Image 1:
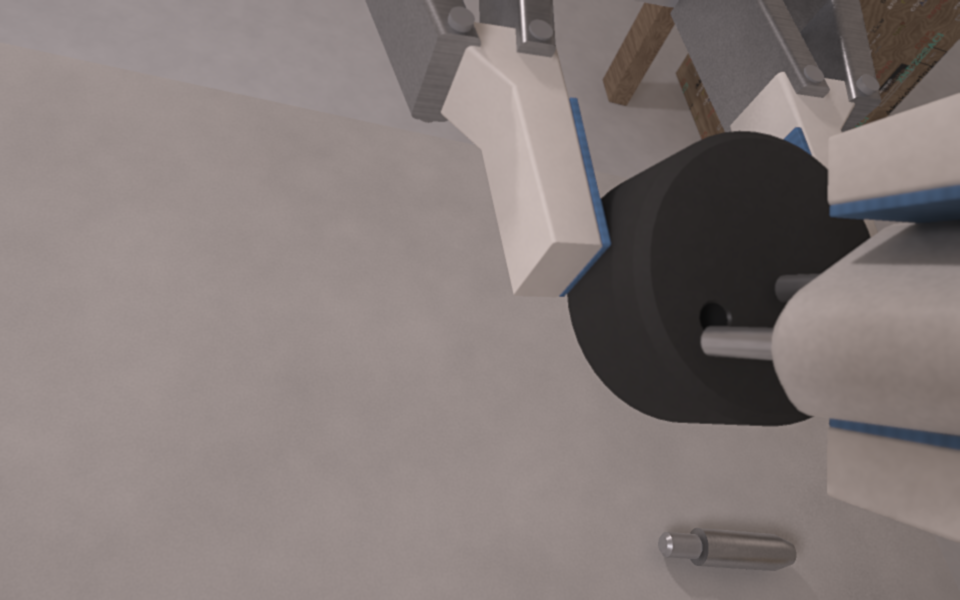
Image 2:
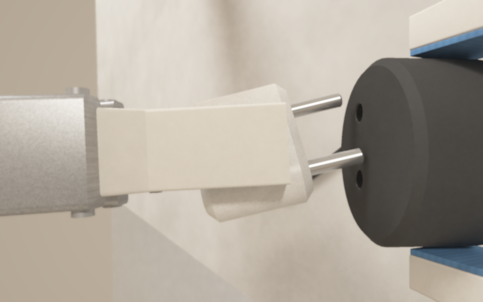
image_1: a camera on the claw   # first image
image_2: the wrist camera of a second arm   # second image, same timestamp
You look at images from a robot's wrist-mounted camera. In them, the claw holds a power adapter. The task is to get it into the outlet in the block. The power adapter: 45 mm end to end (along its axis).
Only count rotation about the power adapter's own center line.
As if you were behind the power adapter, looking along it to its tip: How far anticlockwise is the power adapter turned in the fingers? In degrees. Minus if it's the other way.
25
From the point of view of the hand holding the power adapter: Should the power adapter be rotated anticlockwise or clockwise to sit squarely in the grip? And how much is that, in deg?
Clockwise, 25°
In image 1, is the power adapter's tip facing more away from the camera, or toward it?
Away
